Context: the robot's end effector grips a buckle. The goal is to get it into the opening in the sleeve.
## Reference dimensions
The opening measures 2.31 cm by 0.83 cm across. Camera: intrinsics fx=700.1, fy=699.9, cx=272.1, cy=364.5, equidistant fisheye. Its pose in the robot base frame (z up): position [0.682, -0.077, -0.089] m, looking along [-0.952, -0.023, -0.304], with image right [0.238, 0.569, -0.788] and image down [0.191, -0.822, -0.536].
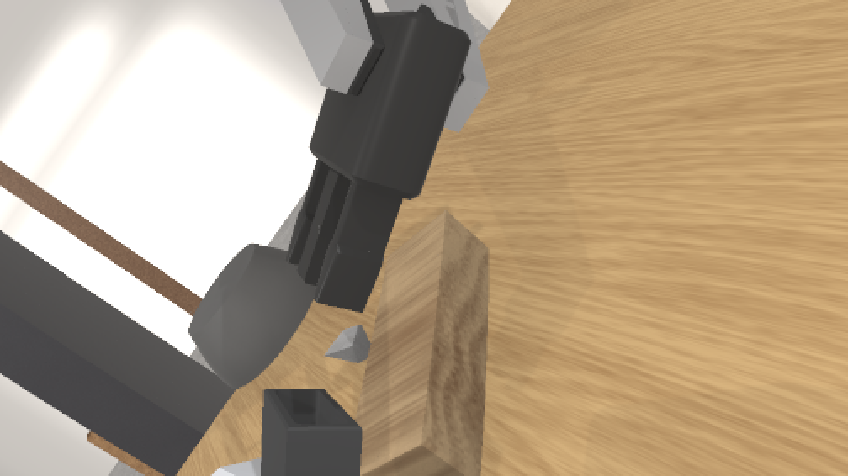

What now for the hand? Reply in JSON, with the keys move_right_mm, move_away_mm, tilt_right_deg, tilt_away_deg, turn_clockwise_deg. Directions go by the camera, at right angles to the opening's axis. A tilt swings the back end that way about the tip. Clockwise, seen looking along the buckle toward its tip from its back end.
{"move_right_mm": -1.2, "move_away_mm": 6.0, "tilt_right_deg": -15, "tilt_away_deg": 11, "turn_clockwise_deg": 6}
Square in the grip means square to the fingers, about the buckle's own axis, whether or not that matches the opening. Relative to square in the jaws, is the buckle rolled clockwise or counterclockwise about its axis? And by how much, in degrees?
0.0°
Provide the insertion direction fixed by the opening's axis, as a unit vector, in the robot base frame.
[0.00, -0.83, -0.56]
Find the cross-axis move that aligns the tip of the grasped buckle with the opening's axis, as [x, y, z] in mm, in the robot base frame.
[-6.1, 0.4, -0.5]
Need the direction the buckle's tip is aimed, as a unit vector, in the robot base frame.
[-0.26, -0.89, -0.36]
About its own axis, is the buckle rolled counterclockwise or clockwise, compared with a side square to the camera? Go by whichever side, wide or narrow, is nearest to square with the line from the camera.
counterclockwise
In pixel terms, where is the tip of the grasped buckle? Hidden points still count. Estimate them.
(321, 284)
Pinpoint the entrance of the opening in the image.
(308, 405)
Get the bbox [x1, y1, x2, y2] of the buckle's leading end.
[284, 258, 363, 313]
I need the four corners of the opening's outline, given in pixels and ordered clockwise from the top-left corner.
(273, 389), (318, 389), (350, 424), (295, 424)
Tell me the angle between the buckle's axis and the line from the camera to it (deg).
75.2
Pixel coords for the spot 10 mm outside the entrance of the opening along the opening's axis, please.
(311, 345)
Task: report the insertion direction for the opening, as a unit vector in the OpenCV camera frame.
[-0.03, 0.98, 0.19]
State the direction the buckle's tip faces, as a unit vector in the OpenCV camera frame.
[-0.28, 0.88, 0.38]
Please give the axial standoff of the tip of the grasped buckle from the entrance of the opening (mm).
20.5
